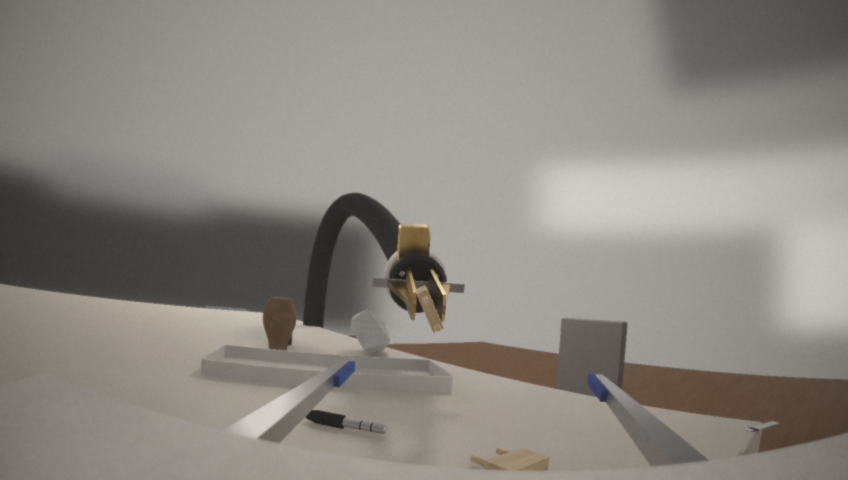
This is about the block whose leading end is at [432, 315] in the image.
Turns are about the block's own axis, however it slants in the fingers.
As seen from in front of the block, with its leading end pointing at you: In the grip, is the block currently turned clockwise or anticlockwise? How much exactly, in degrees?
anticlockwise, 27°

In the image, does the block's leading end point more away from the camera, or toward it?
toward
